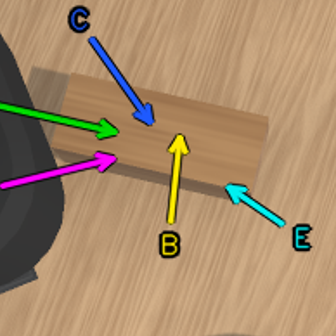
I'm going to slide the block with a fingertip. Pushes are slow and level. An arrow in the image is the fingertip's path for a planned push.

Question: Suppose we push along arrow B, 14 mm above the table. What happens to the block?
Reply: It slides, and turns counterclockwise by about 30° (seen from above).
